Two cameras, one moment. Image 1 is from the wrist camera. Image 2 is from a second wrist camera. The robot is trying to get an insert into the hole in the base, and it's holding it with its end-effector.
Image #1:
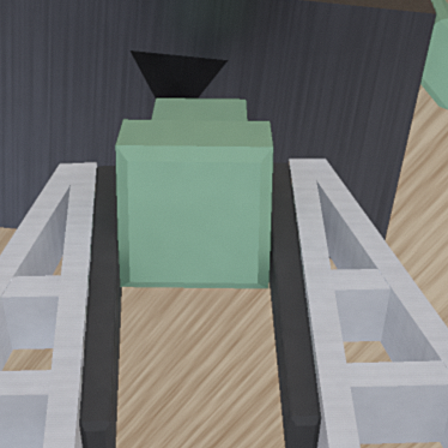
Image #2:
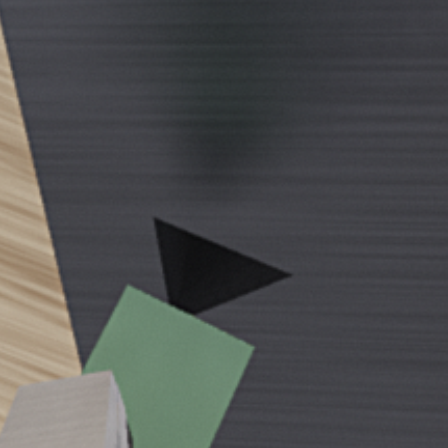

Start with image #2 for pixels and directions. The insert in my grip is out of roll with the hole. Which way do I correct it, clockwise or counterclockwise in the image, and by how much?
Clockwise, by 5°.
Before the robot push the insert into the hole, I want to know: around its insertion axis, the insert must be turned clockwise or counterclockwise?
Clockwise
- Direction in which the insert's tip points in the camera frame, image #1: [0.01, -0.37, 0.93]
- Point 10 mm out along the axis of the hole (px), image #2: (184,373)
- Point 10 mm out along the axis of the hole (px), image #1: (171,123)
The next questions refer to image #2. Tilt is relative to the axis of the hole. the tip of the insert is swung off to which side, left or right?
right
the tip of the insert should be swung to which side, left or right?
left
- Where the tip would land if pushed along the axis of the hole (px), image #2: (201,242)
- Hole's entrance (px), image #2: (206,273)
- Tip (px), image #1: (200,123)
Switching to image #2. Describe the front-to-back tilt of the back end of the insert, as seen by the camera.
Leaning away from the camera
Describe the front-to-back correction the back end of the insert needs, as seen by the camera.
Leaning toward the camera
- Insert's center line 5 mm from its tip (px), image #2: (154,389)
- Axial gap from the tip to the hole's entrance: 0.009 m
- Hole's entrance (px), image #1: (176,81)
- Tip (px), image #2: (180,336)
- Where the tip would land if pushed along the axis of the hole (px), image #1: (203,83)
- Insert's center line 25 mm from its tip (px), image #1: (194,211)
